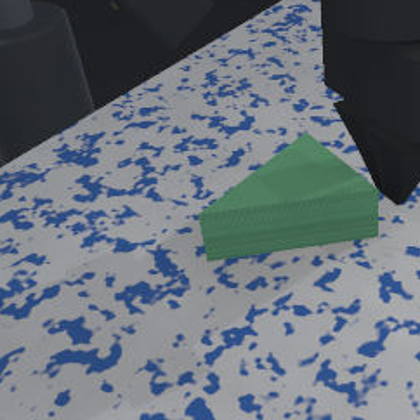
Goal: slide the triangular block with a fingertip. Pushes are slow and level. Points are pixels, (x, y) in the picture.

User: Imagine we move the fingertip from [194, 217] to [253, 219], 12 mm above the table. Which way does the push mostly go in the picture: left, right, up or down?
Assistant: right

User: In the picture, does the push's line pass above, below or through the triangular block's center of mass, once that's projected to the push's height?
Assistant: Below it

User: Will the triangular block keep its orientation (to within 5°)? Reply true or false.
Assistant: false
